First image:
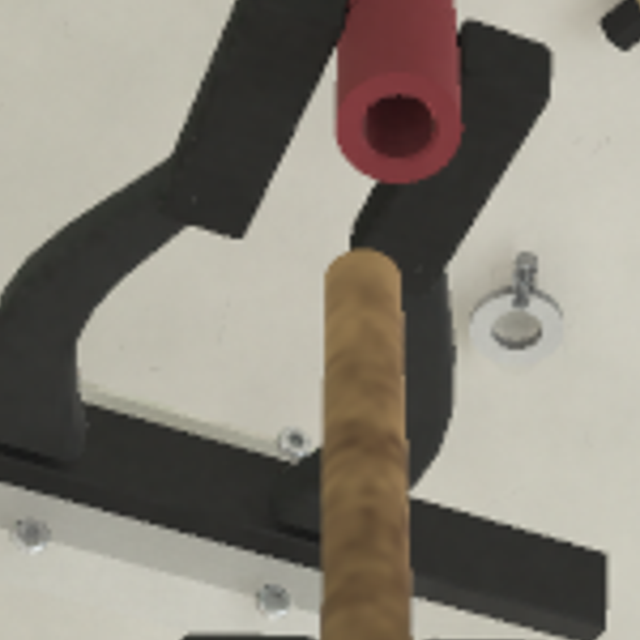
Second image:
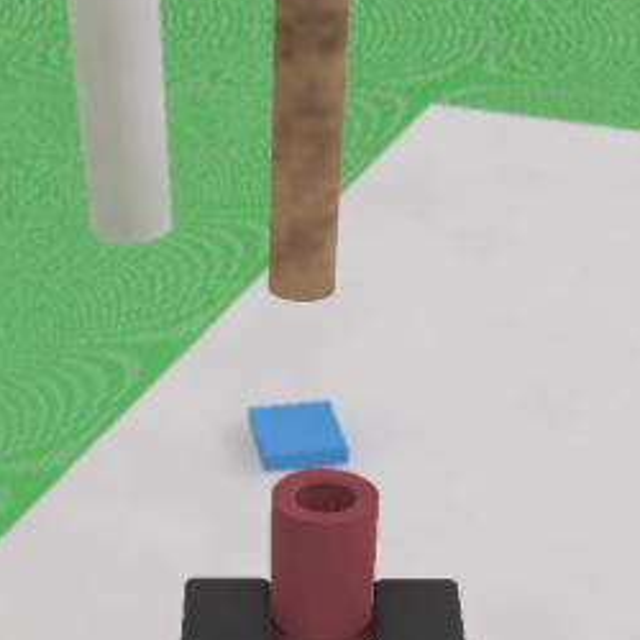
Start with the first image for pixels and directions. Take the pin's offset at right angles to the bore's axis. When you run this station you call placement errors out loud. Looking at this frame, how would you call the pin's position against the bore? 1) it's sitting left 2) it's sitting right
1
